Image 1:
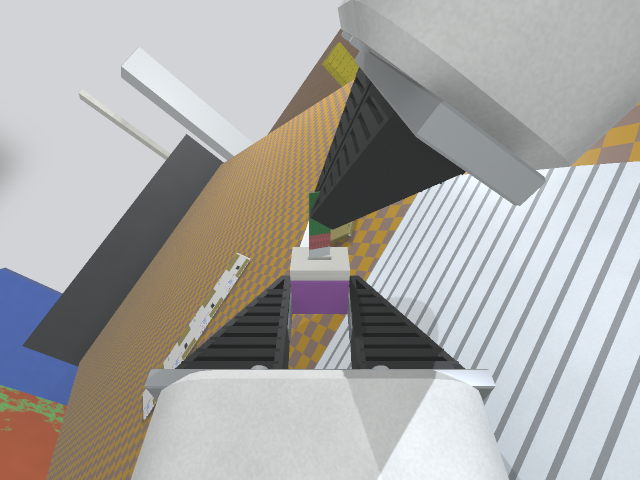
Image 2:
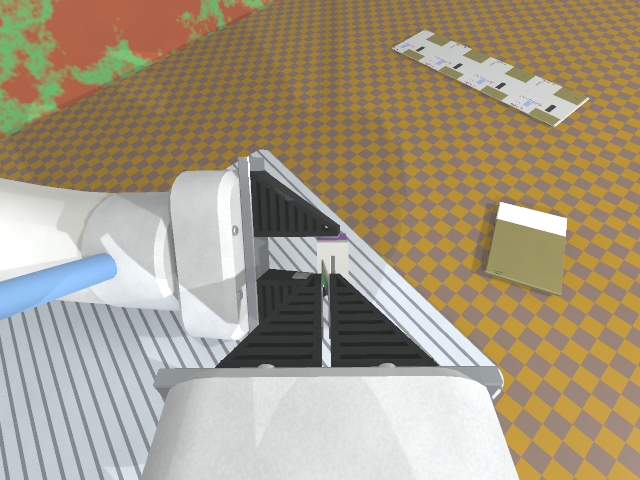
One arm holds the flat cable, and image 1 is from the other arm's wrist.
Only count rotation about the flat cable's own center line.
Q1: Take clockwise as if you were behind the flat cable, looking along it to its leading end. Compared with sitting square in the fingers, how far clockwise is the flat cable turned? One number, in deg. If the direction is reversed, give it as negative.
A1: -18
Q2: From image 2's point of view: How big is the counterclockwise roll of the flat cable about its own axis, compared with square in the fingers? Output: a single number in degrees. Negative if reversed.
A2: 18
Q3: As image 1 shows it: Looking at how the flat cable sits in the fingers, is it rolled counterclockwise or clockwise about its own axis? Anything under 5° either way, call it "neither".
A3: counterclockwise
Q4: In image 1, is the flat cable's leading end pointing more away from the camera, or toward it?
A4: away
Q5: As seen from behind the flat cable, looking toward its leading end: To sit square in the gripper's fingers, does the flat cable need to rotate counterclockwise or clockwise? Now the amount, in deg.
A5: 18° clockwise
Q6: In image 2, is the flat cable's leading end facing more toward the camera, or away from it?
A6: away
